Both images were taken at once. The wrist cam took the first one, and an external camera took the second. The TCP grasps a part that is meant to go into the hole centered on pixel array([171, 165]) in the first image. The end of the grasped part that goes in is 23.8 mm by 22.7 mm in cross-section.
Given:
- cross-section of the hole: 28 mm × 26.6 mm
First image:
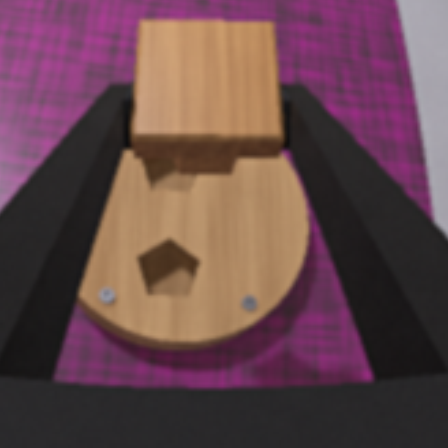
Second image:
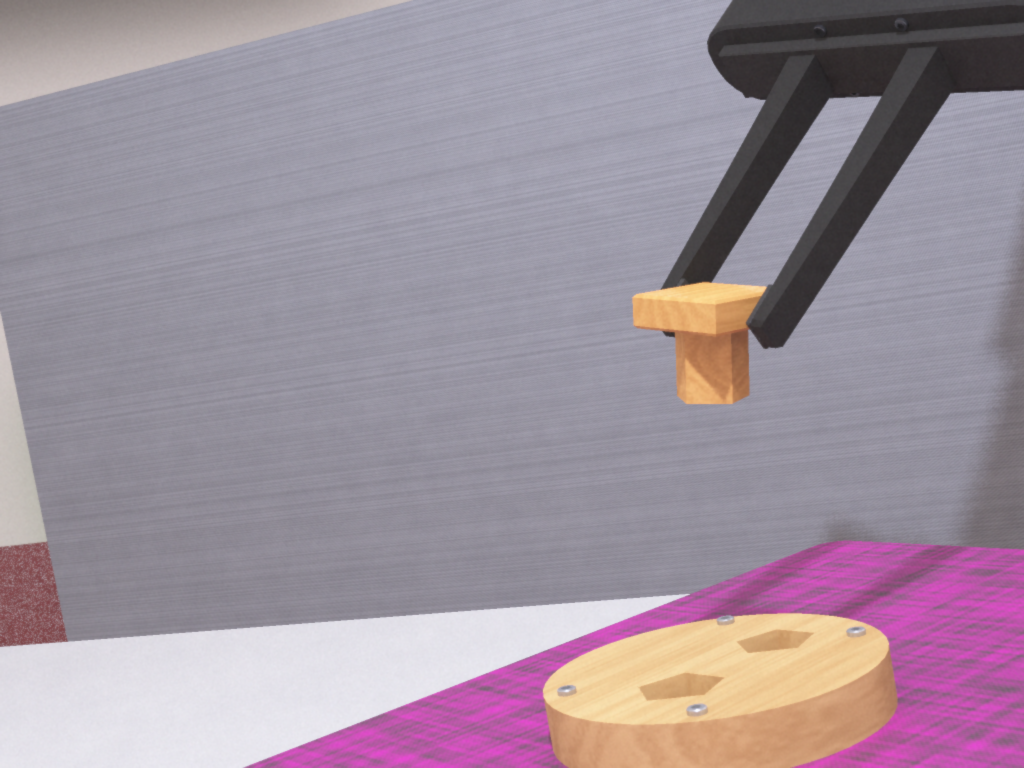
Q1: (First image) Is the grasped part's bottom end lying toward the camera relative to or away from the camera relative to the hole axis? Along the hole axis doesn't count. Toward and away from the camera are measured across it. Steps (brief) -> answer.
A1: The first image: bottom at (205,143), hole at (171,165)
The second image: bottom at (712,397), hole at (679,685)
Let g be the gap along the axis, d the offset away from the first image's camera, and s the offset to the right in the first image
s ≈ 9.1 mm
In the first image it looks 8.7 mm out along the axis: 0.48 g + 0.88 d - 0.03 s = 8.7
In the second image it looks 89.4 mm out along the axis: 0.96 g - 0.15 d + 0.25 s = 89.4
Solving: g = 85.1 mm, d = -36.2 mm
=> toward
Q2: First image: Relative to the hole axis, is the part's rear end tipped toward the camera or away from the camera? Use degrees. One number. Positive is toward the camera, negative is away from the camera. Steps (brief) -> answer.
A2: If it were straight, the part would be seen about 31° from end-on
It's seen about 28° from end-on
Its rear end leans 31 - 28 = 3° toward the camera, so its bottom points away from the camera
=> 3
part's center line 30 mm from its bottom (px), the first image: (206,86)
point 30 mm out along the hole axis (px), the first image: (180,131)
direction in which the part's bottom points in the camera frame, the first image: [0.02, 0.54, 0.84]
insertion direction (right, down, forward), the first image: [-0.14, 0.55, 0.82]
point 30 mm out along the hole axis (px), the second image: (664,593)
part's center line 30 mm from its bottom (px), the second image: (709,306)
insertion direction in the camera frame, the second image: [0.17, 0.98, 0.08]
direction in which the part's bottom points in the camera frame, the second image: [0.05, 0.98, 0.18]
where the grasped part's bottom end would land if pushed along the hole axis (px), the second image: (754,649)
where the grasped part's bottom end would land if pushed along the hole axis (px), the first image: (169,245)
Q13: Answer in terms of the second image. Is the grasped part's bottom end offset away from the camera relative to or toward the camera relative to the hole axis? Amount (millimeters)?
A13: away, 27.2 mm
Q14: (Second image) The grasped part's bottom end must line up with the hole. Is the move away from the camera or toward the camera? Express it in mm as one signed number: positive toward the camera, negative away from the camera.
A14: 27.2
